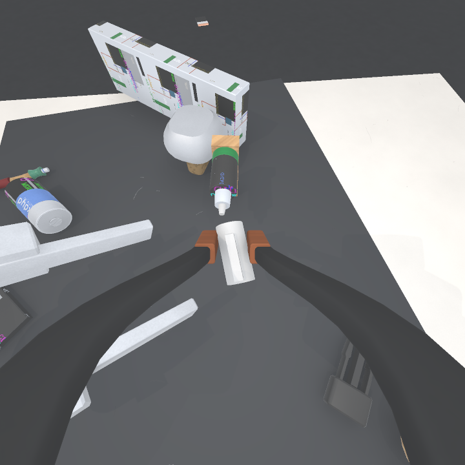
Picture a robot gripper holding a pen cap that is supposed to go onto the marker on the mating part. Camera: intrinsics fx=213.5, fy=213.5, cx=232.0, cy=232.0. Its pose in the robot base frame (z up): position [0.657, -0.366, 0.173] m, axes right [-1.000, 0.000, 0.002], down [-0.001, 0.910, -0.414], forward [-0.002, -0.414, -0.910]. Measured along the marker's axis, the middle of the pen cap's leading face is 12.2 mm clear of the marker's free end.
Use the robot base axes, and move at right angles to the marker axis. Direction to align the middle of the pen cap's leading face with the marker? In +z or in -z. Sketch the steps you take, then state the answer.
Move right ≈ -4.8 mm, along [-1.00, 0.04, -0.06]
Move away from the camera ≈ 9.9 mm, along [0.06, 0.00, -1.00]
z: -4.8 × -0.06 + 9.9 × -1.0 = -9.6 mm
So: -z
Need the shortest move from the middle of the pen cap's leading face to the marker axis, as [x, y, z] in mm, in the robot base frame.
[5.3, -0.2, -9.6]
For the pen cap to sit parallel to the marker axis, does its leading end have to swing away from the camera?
Yes
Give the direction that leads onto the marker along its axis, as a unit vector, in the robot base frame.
[-0.04, -1.00, 0.00]
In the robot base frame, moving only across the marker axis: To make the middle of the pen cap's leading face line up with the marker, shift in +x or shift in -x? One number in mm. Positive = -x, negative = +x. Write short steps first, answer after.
Move right ≈ -4.8 mm, along [-1.00, 0.04, -0.06]
Move away from the camera ≈ 9.9 mm, along [0.06, 0.00, -1.00]
x: -4.8 × -1.0 + 9.9 × 0.06 = 5.4 mm
So: -5.4
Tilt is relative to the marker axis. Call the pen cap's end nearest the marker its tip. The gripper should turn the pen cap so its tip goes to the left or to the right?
So the tip goes to the right.
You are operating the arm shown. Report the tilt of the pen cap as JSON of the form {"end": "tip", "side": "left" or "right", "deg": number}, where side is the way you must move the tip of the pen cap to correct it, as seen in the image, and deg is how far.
{"end": "tip", "side": "right", "deg": 15}
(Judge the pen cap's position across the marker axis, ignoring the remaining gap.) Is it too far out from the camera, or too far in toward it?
Too far in toward the camera, 9.9 mm.
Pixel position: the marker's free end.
(221, 214)
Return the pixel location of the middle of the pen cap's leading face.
(228, 224)
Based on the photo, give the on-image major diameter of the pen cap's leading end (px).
27 px
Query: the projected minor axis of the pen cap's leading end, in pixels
5 px
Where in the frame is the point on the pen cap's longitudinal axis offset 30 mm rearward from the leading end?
(239, 276)
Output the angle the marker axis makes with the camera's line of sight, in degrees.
61 degrees
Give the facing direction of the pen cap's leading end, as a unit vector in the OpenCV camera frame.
[-0.21, -0.97, 0.16]
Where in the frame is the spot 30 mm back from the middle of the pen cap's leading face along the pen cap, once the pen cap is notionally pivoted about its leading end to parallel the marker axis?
(226, 275)
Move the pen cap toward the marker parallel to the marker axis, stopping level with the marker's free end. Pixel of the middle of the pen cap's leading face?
(229, 206)
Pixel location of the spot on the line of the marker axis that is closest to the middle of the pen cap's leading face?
(220, 231)
